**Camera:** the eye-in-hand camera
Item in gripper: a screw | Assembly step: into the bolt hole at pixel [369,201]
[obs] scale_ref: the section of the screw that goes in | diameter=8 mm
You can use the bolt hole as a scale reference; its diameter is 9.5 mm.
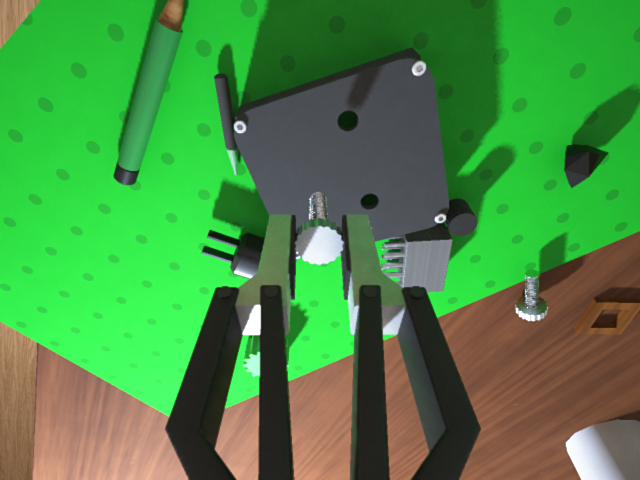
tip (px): (318, 199)
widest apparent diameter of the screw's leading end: 17 px
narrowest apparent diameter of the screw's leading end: 14 px
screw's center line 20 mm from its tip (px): (318, 223)
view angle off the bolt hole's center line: 32°
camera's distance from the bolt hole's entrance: 20.3 cm
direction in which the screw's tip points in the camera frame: [0.00, -0.61, 0.79]
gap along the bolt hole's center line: 17.9 mm
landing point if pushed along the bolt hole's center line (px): (317, 181)
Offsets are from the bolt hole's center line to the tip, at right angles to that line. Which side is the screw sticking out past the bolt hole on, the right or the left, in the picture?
left
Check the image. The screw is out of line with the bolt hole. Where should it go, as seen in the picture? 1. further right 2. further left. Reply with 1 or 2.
1
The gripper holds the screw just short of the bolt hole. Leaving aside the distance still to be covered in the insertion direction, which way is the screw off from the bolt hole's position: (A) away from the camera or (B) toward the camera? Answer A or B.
B
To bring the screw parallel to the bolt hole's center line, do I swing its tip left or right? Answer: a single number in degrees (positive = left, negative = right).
0
